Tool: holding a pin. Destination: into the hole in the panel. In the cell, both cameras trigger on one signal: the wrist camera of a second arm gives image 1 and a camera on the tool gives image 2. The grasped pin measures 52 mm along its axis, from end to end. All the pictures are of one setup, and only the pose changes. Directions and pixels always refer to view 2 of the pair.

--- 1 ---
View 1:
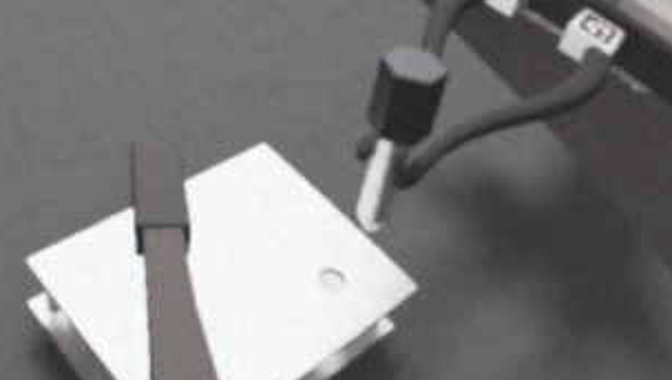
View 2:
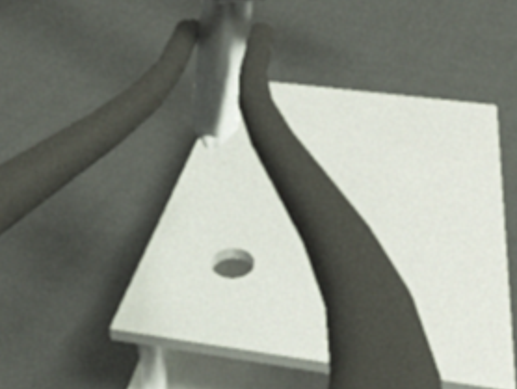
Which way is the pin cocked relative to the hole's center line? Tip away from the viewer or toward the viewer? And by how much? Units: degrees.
Away, 1°
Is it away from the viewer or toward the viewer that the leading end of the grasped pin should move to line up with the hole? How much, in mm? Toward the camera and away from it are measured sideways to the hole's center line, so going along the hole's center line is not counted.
Toward, 1.0 mm
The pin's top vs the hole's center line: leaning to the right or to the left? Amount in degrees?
Right, 6°

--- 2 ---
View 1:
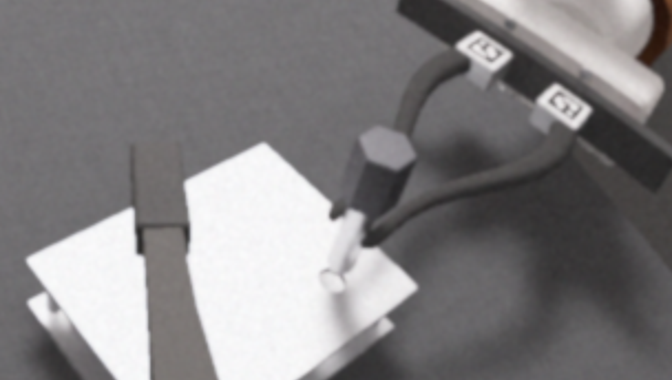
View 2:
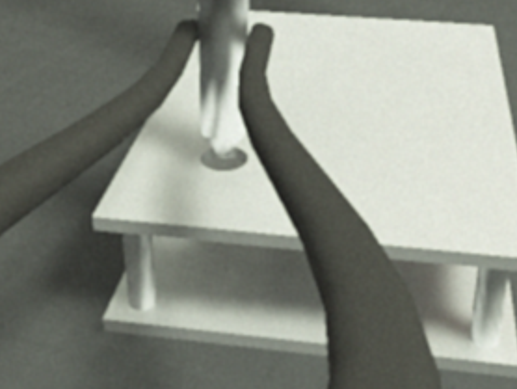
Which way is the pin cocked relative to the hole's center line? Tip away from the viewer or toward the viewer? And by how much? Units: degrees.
Toward, 2°
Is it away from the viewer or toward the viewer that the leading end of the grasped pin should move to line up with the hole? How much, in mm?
Away, 1.3 mm
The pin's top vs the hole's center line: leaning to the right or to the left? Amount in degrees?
Right, 1°

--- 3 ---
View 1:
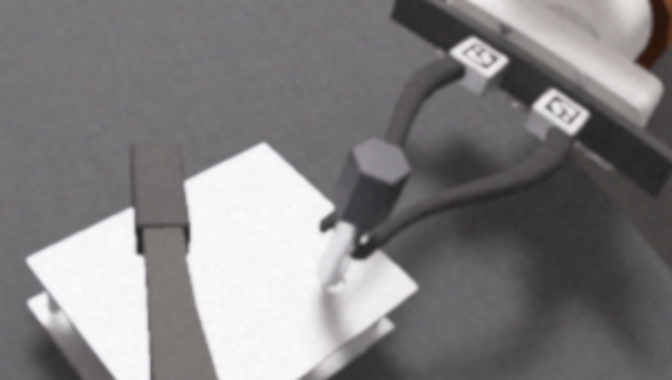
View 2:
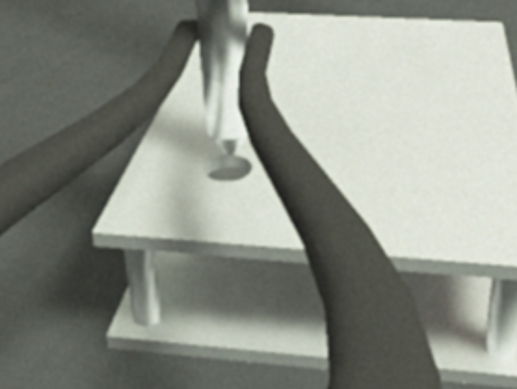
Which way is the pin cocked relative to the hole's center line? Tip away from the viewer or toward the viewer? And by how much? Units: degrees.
0°
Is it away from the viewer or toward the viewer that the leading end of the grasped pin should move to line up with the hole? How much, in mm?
Toward, 4.1 mm
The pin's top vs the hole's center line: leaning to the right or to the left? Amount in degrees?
0°

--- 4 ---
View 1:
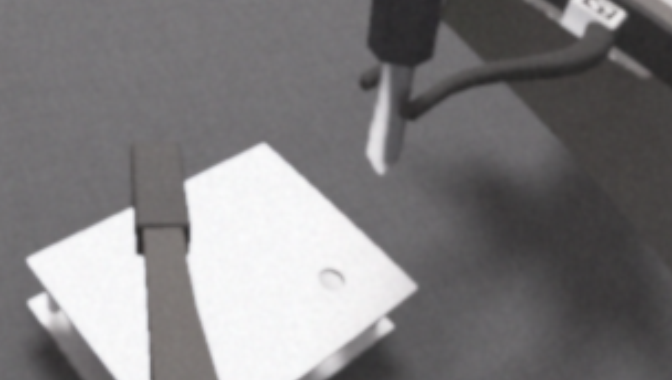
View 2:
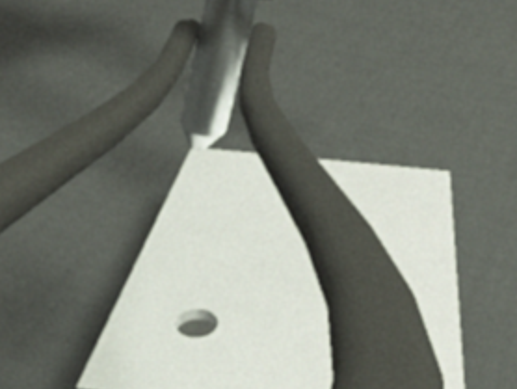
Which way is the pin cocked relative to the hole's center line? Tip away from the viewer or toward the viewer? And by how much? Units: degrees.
Away, 4°
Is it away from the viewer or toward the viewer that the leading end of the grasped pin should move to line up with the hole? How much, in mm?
Away, 3.3 mm
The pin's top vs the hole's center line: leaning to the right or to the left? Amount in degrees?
Right, 12°

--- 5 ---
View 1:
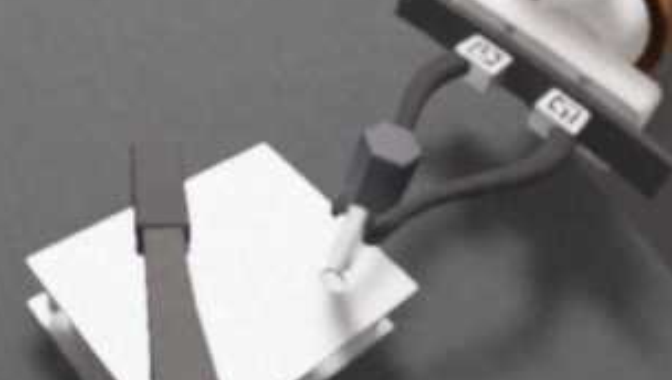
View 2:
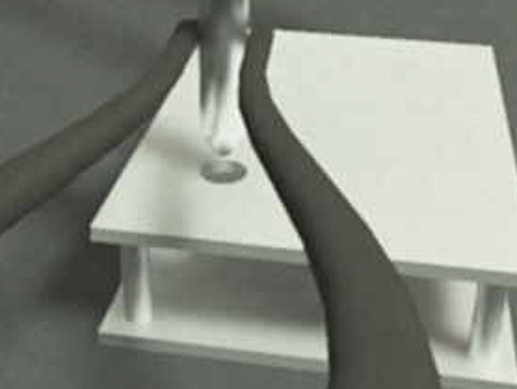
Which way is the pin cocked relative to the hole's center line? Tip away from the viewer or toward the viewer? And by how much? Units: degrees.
0°
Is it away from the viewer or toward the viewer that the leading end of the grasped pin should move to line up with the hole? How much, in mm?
0.0 mm
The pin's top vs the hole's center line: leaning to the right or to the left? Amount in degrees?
0°
